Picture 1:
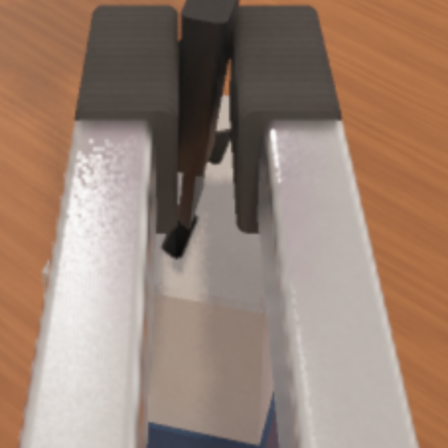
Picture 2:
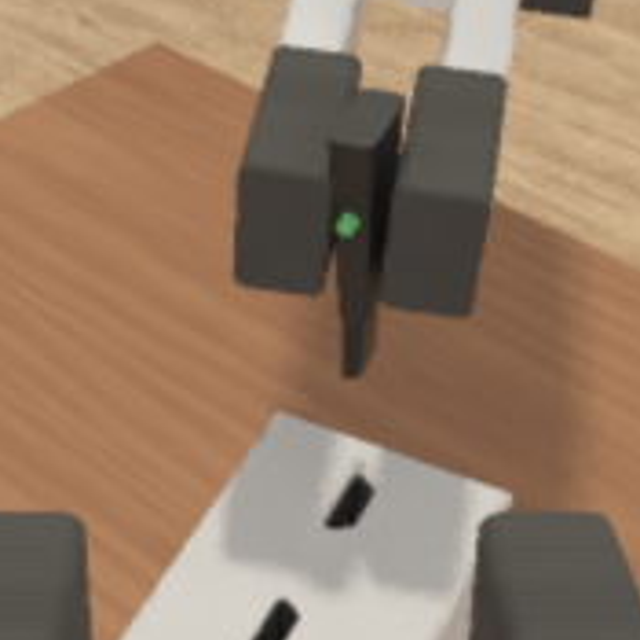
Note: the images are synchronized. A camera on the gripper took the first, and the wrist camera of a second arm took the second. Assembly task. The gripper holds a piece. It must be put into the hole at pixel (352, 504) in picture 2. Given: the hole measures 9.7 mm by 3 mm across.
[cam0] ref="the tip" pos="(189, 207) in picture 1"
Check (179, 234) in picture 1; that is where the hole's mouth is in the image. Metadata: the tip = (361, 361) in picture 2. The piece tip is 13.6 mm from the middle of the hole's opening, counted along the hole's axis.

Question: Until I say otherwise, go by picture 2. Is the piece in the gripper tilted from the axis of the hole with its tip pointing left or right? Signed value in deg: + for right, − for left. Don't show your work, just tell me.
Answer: 5
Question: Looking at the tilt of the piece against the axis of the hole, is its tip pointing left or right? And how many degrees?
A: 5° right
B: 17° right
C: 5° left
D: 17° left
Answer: A
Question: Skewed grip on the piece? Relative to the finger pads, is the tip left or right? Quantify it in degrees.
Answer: 5° right
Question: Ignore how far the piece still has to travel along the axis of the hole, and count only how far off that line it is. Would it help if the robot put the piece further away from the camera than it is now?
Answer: No
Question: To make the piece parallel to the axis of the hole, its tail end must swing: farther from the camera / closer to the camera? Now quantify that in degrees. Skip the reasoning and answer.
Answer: 2° closer
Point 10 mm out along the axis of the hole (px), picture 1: (178, 180)
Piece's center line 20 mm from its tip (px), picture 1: (203, 81)
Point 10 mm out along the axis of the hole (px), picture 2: (360, 443)
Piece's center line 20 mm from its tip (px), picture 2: (364, 215)
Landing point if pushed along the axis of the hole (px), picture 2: (349, 444)
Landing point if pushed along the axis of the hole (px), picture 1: (190, 284)
